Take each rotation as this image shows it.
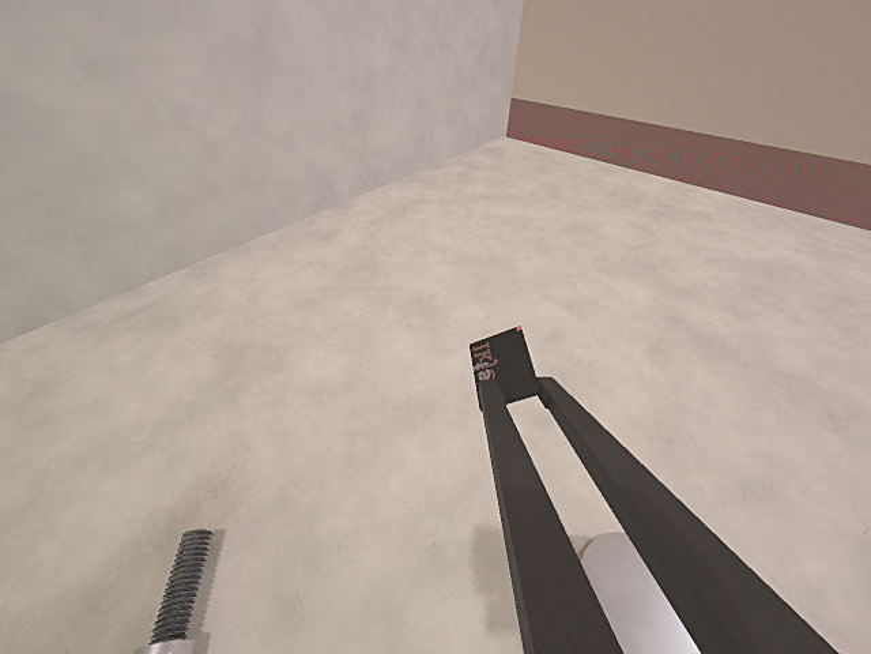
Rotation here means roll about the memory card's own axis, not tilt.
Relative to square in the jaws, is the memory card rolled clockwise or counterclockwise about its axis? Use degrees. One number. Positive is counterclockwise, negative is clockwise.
29
